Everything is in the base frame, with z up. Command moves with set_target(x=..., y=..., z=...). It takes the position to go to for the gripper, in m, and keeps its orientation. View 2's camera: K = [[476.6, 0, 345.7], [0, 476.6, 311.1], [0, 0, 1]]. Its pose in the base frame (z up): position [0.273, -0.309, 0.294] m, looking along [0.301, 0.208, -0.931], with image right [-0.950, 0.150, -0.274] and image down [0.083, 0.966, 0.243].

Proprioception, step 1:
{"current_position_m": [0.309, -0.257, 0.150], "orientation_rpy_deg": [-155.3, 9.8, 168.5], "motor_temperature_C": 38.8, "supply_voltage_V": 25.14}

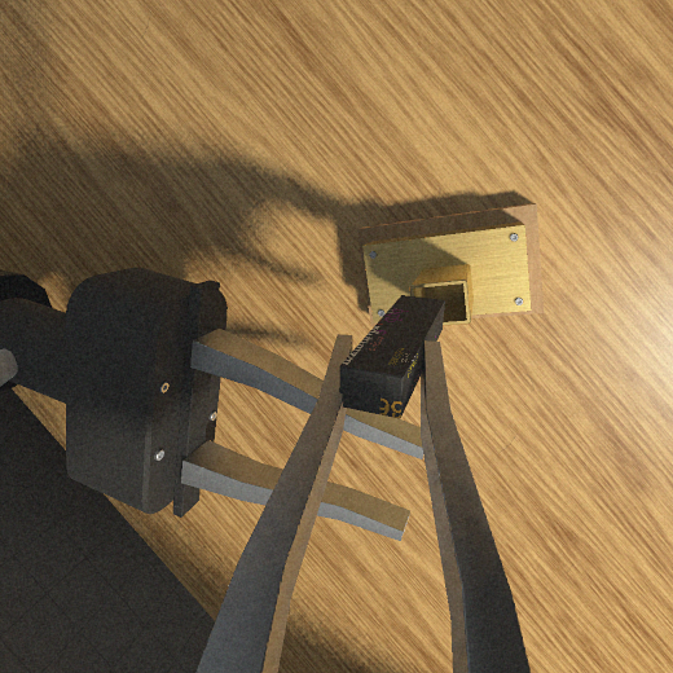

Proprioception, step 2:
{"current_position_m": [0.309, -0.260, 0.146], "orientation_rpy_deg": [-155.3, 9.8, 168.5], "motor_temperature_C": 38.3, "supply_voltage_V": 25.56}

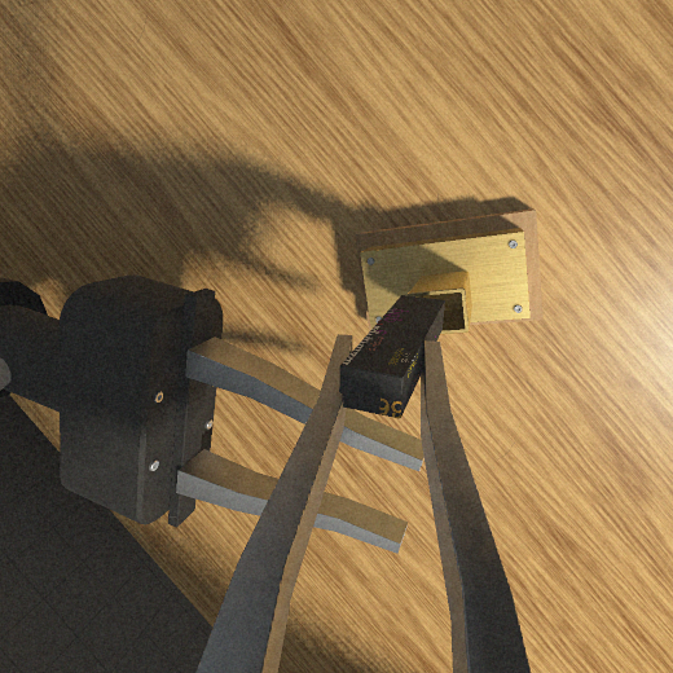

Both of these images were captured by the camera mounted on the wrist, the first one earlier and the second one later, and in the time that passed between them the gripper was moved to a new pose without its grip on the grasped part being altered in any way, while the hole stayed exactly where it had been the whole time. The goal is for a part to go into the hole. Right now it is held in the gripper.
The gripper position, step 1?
[0.309, -0.257, 0.150]
